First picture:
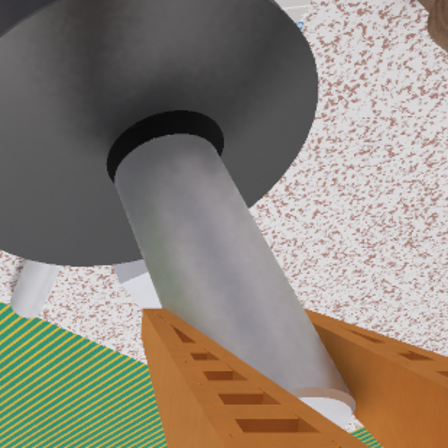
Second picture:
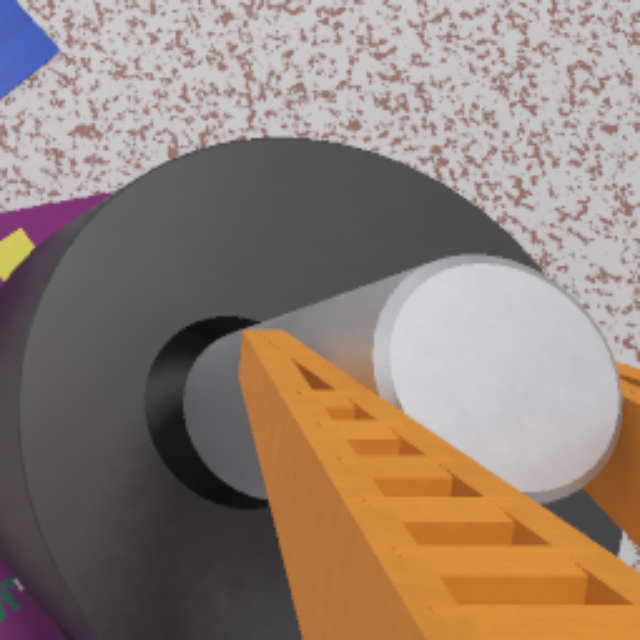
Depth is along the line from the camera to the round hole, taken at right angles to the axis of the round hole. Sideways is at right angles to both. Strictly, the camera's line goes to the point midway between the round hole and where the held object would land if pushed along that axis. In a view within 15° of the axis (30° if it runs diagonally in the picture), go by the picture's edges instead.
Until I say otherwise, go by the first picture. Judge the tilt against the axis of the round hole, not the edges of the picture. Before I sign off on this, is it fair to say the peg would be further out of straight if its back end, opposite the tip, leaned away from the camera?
Yes
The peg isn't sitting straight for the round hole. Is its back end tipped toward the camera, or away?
Away
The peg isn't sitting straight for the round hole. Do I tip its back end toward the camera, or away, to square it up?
Toward
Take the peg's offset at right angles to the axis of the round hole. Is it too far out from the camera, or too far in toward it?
Too far in toward the camera, 1 mm.
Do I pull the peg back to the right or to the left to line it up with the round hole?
right
